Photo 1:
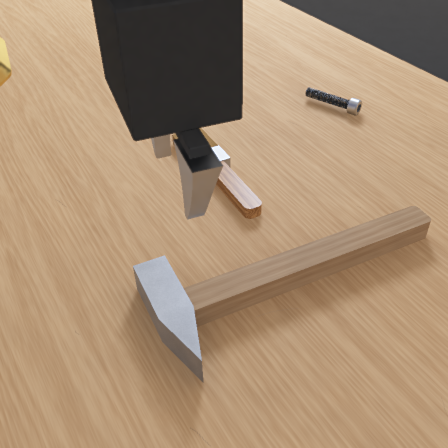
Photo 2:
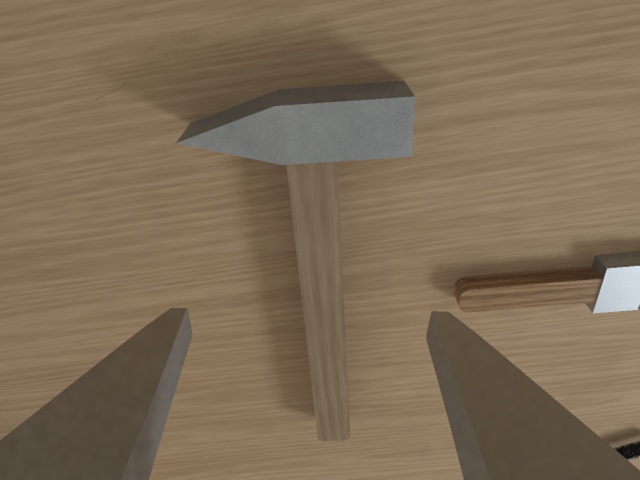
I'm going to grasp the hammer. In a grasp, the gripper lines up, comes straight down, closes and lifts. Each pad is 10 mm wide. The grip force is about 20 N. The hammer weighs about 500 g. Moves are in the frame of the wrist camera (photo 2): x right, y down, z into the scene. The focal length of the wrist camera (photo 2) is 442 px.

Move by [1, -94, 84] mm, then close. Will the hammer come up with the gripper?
No.

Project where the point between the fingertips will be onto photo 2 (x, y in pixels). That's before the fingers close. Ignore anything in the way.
[316, 79]
